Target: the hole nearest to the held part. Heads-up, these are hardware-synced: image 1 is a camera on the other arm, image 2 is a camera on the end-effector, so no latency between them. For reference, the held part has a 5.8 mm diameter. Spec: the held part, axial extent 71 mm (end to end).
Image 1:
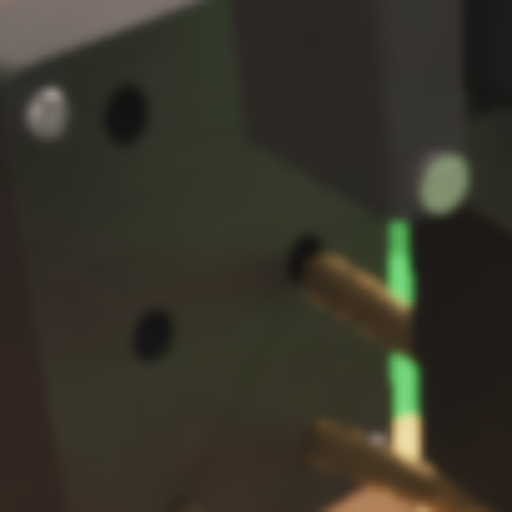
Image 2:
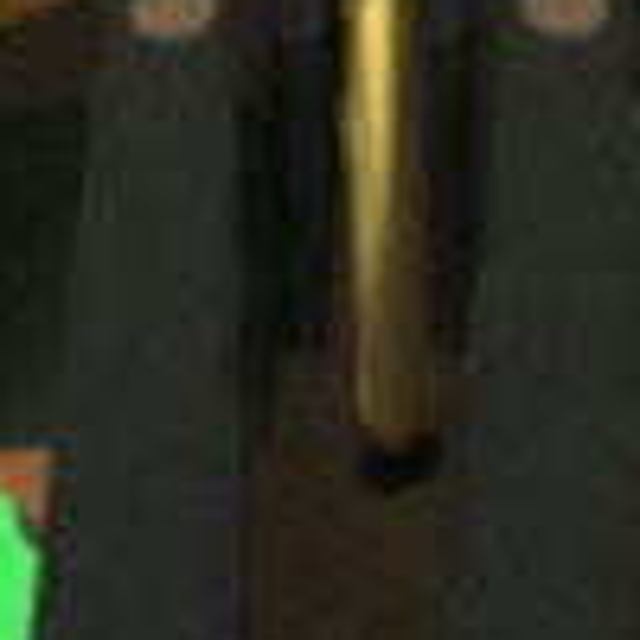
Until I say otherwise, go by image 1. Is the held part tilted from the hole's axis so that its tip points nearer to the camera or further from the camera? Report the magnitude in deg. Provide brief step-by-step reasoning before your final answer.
Tip at [308, 268]
20 mm back along its center line: [399, 327]
If it were straight, that would be at [429, 308]
The difference has a component of 18.4 px nearer to the camera
At about 5.04 px/mm, that's 18.4 / 5.04 = 3.7 mm
Its back end leans asin(3.7 / 20) = 11° that way, so its tip points further from the camera
Answer: 11 degrees further
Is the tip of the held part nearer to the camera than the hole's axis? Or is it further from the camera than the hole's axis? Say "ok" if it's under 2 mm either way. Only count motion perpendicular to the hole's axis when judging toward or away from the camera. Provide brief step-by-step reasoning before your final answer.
Image 1: tip at [308, 268], hole at [305, 259]
Image 2: tip at [398, 439], hole at [398, 456]
Let g be the gap along the axis, d the offset away from image 1's camera, and s the offset downward in image 1
s ≈ 1.0 mm
In image 1 it looks 0.7 mm out along the axis: 0.76 g + 0.65 d = 0.7
In image 2 it looks 0.3 mm across the axis (right is positive): -0.68 d + 0.73 s = 0.3
Solving: g = 0.4 mm, d = 0.6 mm
Answer: ok
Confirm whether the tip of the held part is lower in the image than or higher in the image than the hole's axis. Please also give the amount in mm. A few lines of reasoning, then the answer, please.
Tip at [308, 268], hole at [305, 259]
Gap along the axis ≈ 0.4 mm
Pushed straight in, it lands at [305, 267]
Its miss has a component of 8.1 px toward the bottom of the picture
Scale that way ≈ 8.22 px/mm
Offset = 8.1 / 8.22 = 1.0 mm
Answer: 1.0 mm lower
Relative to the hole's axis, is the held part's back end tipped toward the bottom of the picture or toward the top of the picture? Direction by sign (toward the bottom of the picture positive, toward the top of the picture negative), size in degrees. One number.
+9
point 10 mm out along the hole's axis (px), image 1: [364, 278]
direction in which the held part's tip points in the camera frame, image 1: [-0.50, -0.52, 0.69]
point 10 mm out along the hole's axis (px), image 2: [364, 349]
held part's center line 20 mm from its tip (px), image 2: [394, 209]
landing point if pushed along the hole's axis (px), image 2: [399, 443]
